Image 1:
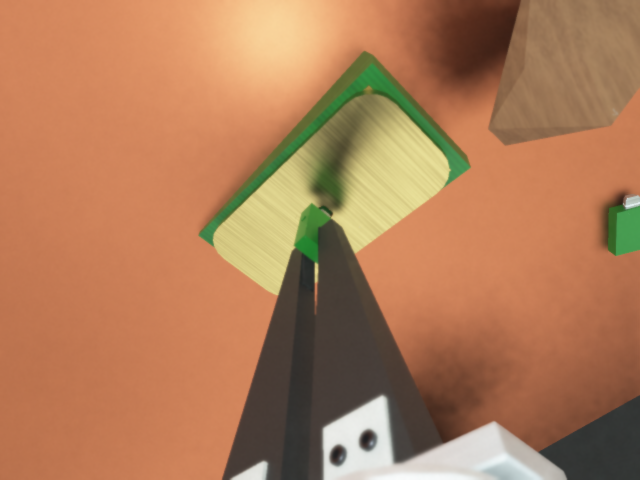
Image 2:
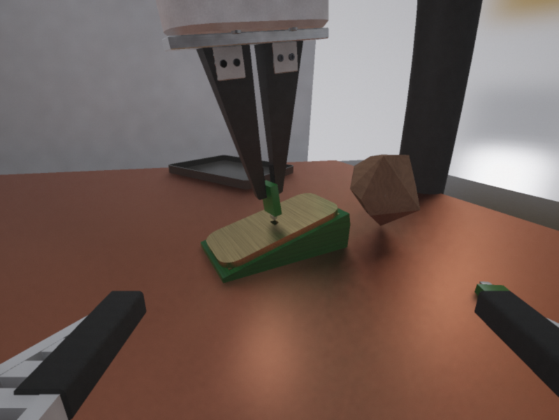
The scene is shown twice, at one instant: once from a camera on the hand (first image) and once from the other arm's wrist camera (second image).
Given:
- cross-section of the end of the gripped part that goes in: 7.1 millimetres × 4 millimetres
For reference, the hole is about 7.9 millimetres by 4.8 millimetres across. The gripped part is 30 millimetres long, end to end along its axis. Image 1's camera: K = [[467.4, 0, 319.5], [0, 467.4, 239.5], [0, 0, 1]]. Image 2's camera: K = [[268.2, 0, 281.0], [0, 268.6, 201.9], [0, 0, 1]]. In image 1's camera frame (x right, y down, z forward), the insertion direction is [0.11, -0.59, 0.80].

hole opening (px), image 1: (325, 212)
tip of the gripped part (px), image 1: (323, 214)
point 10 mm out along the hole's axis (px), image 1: (322, 225)
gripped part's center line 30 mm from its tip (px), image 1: (317, 253)
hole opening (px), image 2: (274, 222)
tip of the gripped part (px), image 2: (274, 218)
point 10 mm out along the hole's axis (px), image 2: (272, 211)
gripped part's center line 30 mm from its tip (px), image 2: (268, 184)
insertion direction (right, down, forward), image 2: [0.18, 0.88, 0.44]
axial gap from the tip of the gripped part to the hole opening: 3 mm
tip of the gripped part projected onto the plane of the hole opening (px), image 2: (274, 221)
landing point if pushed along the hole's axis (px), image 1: (324, 210)

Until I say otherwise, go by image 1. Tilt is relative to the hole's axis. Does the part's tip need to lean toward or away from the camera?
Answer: It needs to lean toward the camera.

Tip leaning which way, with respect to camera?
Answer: Away from the camera.

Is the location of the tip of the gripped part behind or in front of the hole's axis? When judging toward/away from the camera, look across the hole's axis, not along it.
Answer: in front
